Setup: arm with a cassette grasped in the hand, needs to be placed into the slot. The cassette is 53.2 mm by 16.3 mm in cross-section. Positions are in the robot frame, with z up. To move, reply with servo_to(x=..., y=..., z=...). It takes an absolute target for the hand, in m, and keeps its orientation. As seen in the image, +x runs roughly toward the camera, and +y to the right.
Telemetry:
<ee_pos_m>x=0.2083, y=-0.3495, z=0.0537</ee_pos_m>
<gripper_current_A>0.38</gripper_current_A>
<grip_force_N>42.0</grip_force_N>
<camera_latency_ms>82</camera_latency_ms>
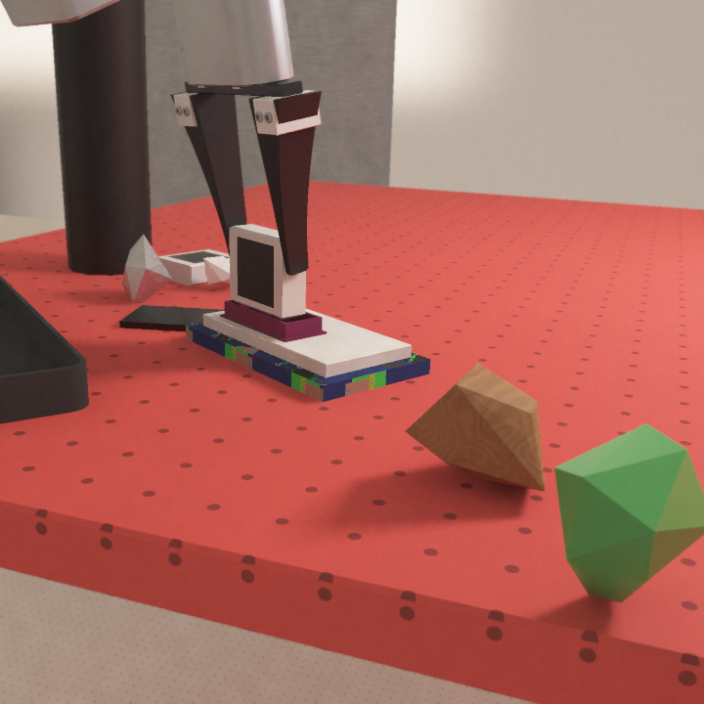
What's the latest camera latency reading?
82 ms
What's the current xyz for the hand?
x=0.2083, y=-0.3495, z=0.0537
